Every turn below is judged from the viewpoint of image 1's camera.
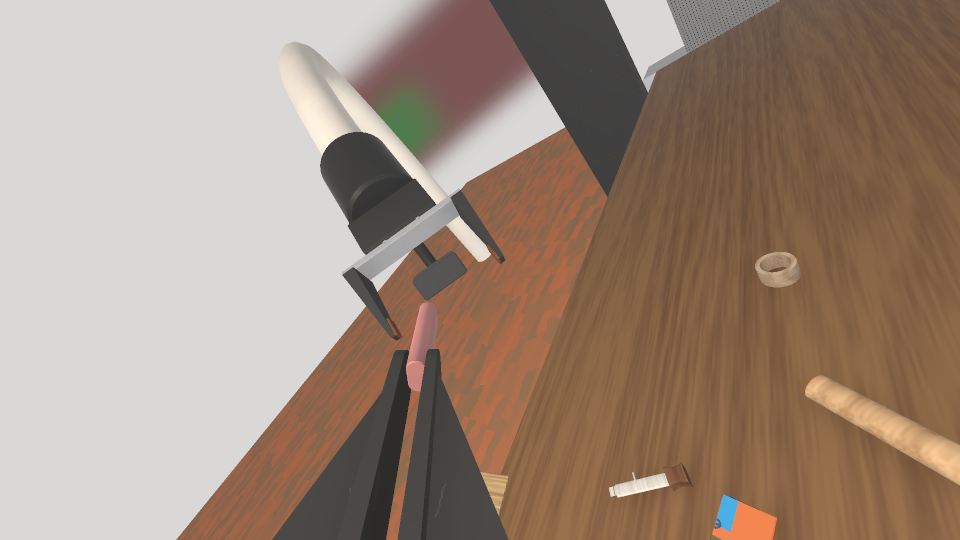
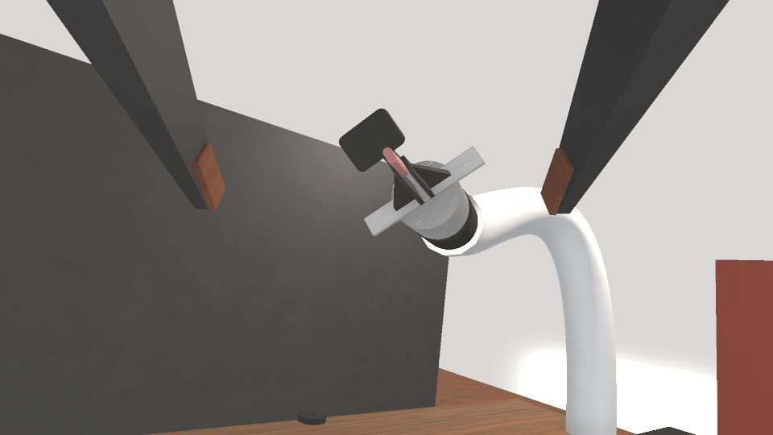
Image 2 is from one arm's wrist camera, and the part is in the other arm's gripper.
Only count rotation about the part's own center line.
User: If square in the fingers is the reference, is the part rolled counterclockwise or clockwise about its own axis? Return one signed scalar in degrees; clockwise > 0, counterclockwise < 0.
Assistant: 0
